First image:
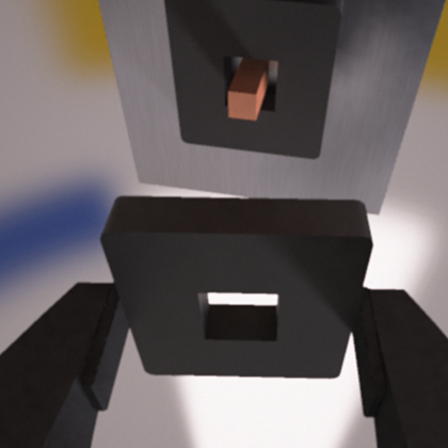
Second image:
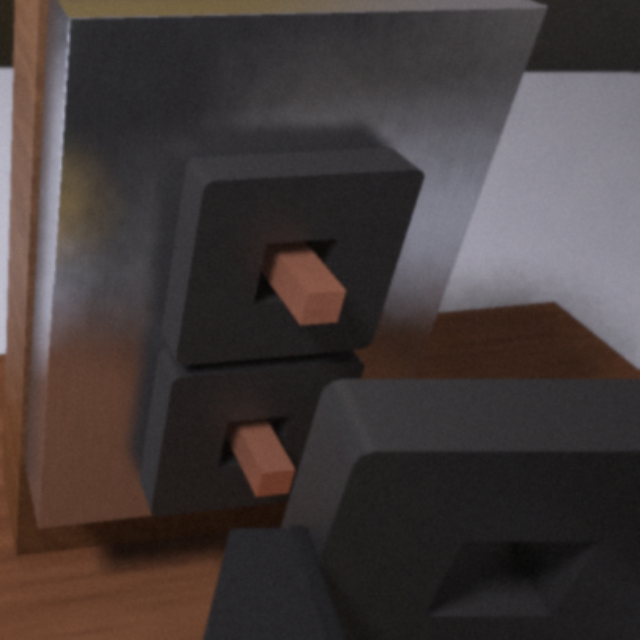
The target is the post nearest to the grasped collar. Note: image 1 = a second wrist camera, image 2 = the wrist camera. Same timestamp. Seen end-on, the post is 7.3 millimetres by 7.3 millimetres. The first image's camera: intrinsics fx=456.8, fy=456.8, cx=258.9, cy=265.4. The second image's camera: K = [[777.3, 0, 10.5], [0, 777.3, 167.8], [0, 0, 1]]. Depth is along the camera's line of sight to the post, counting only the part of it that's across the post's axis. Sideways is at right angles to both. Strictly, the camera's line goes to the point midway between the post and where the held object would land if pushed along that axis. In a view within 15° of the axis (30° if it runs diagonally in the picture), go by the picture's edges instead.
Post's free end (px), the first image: (242, 106)
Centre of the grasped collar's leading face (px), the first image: (242, 281)
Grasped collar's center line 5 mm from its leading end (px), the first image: (240, 300)
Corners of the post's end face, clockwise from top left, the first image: (228, 91), (256, 94), (255, 120), (228, 117)
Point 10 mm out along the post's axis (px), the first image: (234, 127)
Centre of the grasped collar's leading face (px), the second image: (466, 504)
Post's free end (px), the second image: (323, 307)
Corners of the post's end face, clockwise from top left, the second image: (308, 293), (346, 290), (337, 322), (300, 325)
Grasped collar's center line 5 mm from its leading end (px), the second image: (487, 543)
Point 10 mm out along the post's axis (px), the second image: (351, 344)
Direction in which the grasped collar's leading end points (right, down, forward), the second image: [0.00, -0.53, 0.85]
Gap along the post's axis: 49 mm
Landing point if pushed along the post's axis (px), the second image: (283, 267)
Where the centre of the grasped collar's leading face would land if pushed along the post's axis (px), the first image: (277, 143)
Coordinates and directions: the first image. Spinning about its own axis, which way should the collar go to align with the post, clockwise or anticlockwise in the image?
It should go clockwise.
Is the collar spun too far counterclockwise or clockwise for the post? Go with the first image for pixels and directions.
Counterclockwise
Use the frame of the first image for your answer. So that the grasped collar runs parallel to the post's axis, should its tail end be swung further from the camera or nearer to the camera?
Further
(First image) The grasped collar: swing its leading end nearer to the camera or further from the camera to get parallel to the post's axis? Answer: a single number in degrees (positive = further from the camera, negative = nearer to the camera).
-5.2
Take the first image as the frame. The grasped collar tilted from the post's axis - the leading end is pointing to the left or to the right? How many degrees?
7.3 degrees left
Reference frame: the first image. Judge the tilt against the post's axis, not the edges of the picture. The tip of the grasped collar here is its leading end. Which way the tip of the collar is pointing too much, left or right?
It points too much to the left.
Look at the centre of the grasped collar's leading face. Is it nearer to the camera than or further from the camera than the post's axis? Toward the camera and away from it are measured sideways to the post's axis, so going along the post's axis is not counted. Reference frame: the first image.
Further
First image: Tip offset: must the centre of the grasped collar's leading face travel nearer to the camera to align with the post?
Yes
